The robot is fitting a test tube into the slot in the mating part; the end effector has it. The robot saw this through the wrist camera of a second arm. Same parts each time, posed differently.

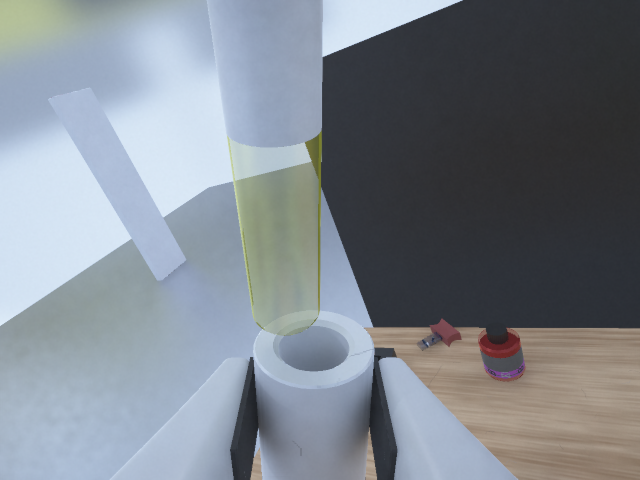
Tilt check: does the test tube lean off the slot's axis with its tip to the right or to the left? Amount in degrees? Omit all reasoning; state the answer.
1° right
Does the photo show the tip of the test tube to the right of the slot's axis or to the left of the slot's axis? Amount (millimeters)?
5.4 mm left
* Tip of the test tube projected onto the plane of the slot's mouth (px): (287, 340)

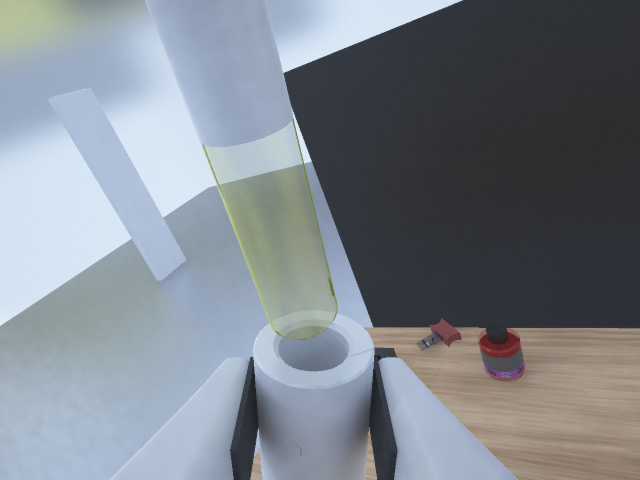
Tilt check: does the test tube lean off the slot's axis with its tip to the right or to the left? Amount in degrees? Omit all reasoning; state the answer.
12° right
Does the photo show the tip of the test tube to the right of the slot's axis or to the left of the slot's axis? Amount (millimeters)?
1.8 mm left
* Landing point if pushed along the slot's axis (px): (304, 347)

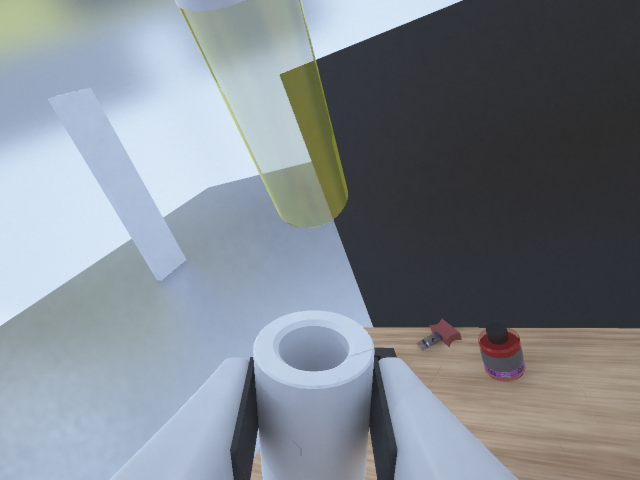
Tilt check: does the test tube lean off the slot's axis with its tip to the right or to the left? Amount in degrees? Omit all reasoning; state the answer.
13° right
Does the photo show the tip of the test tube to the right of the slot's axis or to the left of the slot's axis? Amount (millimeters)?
0.1 mm left
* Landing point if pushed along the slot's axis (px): (313, 331)

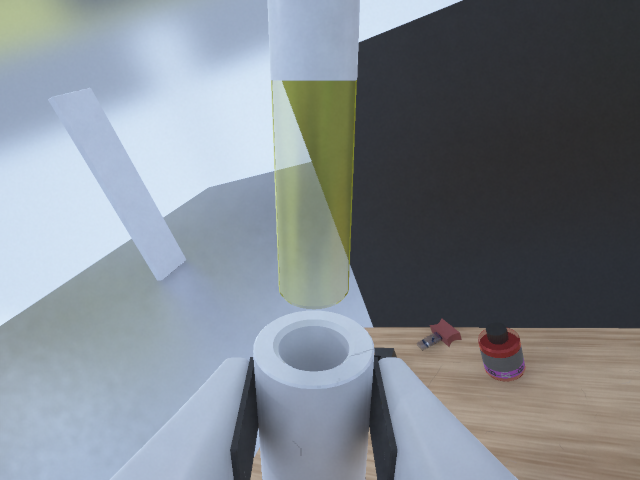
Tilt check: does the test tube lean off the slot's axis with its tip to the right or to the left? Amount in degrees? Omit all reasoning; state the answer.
0°
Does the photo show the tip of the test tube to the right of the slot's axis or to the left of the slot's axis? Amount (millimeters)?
0.0 mm
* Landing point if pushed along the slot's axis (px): (313, 342)

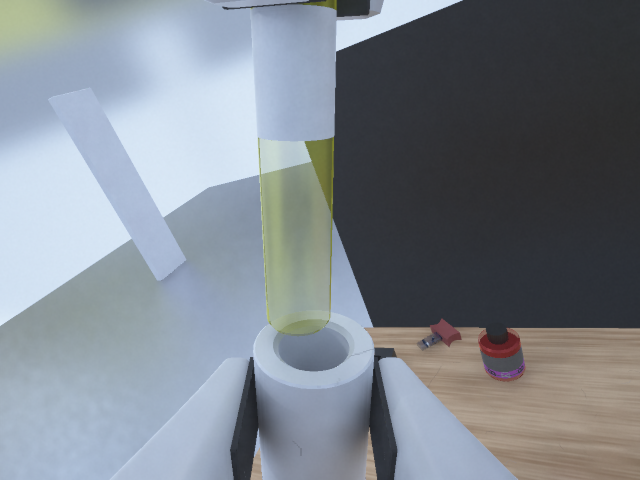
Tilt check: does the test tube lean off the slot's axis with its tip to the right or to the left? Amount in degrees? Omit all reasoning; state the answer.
0°
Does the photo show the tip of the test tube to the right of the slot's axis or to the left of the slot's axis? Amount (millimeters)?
3.1 mm left
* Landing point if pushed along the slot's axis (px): (299, 329)

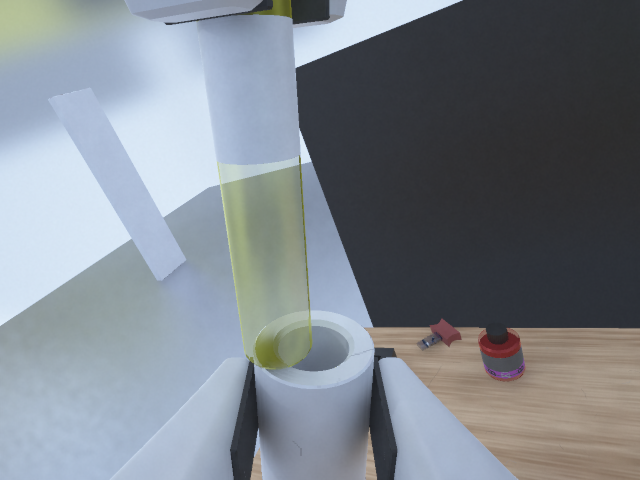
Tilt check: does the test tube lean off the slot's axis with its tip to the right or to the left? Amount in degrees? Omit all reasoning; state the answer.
3° right
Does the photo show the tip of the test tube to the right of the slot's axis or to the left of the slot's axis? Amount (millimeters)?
7.0 mm left
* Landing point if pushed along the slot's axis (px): (278, 351)

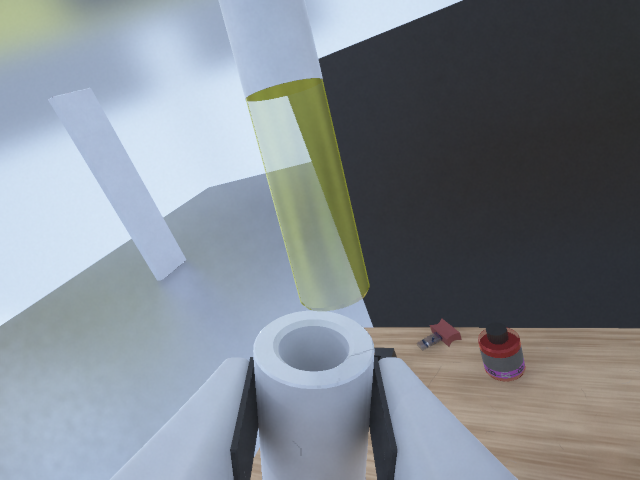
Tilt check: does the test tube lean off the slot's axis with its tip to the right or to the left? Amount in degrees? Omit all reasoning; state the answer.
14° right
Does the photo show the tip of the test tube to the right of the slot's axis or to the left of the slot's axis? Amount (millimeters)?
4.2 mm right
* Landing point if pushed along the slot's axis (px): (334, 348)

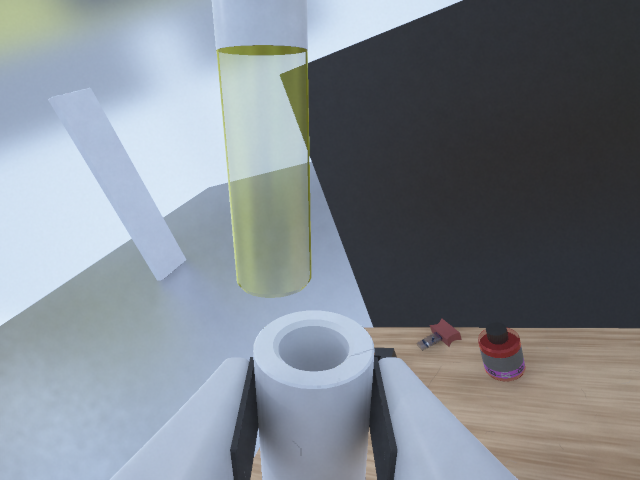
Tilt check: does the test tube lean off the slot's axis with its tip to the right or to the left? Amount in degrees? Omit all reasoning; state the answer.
1° right
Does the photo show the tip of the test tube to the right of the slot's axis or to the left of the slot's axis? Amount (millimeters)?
7.2 mm left
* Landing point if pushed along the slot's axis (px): (277, 353)
